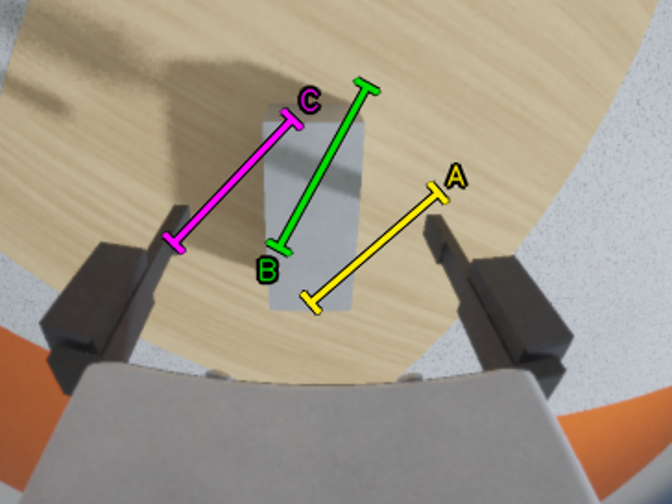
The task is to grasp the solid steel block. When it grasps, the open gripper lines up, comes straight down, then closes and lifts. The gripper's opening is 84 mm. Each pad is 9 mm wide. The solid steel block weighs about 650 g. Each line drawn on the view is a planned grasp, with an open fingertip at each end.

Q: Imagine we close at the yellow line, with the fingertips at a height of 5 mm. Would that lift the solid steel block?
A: No
